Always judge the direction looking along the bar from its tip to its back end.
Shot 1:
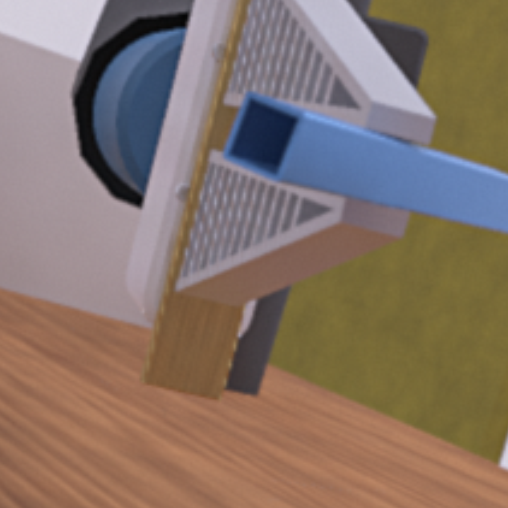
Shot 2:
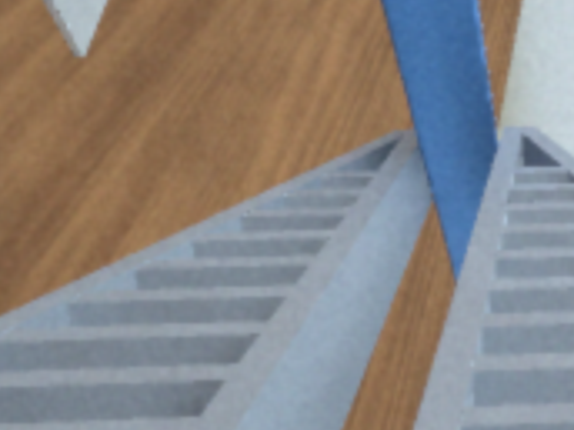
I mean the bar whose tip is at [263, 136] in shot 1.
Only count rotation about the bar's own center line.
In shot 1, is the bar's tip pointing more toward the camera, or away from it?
toward
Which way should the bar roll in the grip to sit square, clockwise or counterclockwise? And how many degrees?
counterclockwise, 7°
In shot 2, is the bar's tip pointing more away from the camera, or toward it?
away
